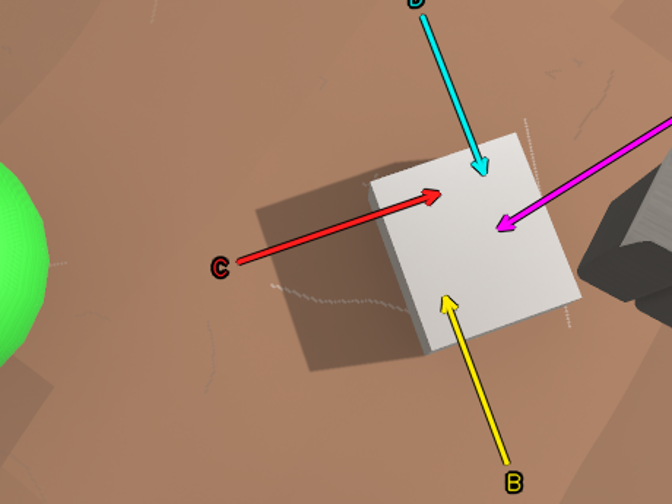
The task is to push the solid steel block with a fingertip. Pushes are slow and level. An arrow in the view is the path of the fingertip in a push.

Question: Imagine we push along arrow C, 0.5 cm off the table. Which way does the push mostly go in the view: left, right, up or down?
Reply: right

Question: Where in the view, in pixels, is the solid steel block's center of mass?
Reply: [469, 245]

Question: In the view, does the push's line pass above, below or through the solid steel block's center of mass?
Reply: Above it

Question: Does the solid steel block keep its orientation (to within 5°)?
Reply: No
